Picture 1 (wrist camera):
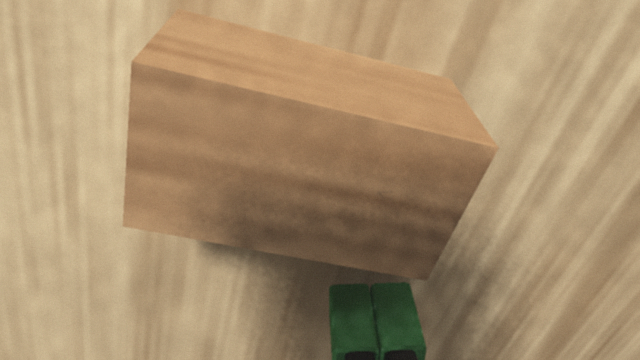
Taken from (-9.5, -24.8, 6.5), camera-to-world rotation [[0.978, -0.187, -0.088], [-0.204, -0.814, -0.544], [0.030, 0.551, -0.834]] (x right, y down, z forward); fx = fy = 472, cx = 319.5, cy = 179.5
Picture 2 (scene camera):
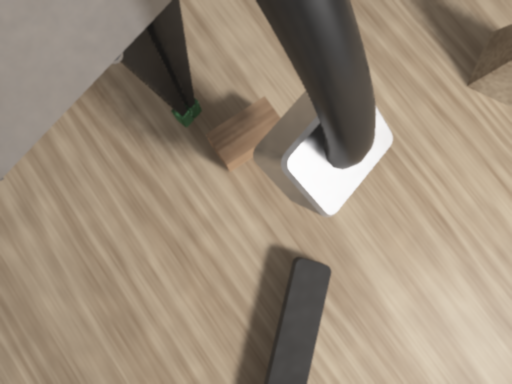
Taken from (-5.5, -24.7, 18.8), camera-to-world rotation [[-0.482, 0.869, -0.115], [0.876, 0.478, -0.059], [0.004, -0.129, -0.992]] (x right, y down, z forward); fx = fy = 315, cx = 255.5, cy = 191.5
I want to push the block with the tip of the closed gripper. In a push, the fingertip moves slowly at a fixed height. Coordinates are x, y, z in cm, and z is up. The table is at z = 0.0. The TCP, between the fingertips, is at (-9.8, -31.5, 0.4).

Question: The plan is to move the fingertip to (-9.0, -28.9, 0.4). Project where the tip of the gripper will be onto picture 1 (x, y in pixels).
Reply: (389, 173)

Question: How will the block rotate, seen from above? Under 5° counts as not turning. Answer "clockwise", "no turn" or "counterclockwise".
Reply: counterclockwise

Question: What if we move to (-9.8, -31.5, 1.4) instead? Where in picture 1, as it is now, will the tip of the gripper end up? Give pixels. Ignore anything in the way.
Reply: (375, 340)

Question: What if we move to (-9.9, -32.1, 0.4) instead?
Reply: (367, 318)
